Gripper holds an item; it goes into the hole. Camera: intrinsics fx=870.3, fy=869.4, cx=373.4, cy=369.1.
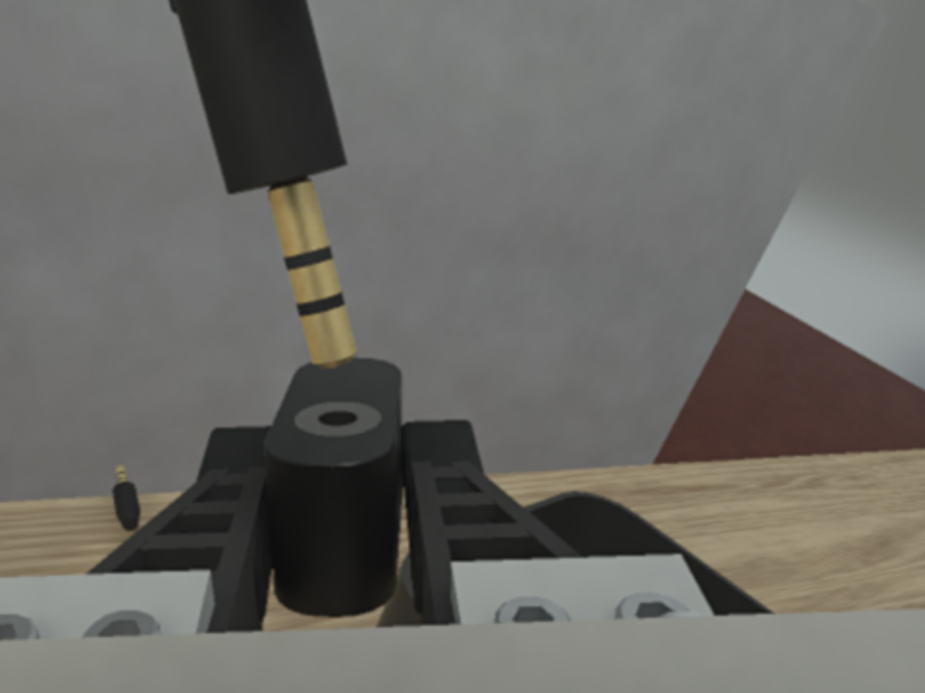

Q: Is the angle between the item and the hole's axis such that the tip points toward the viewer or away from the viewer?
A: toward
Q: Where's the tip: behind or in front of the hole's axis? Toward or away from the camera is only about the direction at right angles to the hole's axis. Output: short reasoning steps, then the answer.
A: Tip at [336, 363], hole at [337, 418]
Gap along the axis ≈ 12.0 mm
Pushed straight in, it lands at [341, 504]
Its miss has a component of 85.0 px toward the viewer
Scale that way ≈ 4.82 px/mm
Offset = 85.0 / 4.82 = 17.6 mm
Answer: in front
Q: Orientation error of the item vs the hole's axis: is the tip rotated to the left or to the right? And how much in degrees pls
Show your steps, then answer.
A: Tip at [336, 363]
20 mm back along its center line: [265, 95]
If it were straight, that would be at [326, 85]
The difference has a component of 62.5 px to the left
At about 14.44 px/mm, that's 62.5 / 14.44 = 4.3 mm
Its rear end leans asin(4.3 / 20) = 12° that way, so its tip points to the right
Answer: 12° right
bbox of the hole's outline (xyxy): [317, 411, 357, 426]
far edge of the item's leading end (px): [336, 360]
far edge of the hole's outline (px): [337, 411]
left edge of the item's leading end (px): [320, 367]
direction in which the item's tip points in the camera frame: [0.24, 0.95, 0.19]
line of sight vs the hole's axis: 67°
